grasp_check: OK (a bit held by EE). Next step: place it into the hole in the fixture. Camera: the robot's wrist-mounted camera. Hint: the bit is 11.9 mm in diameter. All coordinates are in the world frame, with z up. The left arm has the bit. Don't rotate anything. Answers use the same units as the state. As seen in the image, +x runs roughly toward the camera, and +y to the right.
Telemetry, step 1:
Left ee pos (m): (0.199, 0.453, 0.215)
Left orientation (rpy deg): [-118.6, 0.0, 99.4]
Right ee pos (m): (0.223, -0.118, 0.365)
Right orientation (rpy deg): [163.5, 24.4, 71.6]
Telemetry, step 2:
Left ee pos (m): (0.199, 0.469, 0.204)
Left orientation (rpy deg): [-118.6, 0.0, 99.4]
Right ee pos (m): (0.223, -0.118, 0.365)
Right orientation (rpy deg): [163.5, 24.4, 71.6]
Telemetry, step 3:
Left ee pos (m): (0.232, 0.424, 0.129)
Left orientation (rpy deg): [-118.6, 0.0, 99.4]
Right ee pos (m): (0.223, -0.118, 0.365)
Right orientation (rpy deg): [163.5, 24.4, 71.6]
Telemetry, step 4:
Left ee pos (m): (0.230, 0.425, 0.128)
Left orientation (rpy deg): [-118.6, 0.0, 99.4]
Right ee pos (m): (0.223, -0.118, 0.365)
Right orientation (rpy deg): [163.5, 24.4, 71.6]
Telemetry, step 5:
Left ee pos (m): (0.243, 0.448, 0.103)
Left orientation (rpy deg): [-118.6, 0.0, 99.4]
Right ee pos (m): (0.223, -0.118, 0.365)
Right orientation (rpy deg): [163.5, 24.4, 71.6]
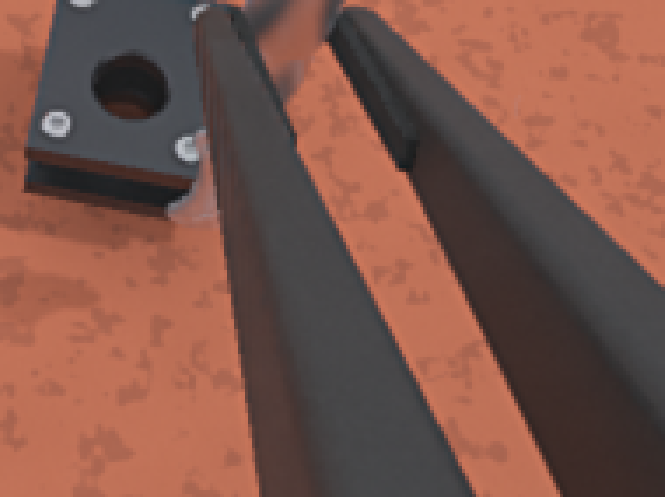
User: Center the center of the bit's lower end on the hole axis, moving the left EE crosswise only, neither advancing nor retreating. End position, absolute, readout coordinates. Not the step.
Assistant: (0.214, 0.434, 0.103)
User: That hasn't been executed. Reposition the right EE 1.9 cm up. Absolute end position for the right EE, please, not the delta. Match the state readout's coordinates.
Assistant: (0.223, -0.118, 0.384)
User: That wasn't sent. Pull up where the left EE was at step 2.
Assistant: (0.199, 0.469, 0.204)
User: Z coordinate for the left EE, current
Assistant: 0.103
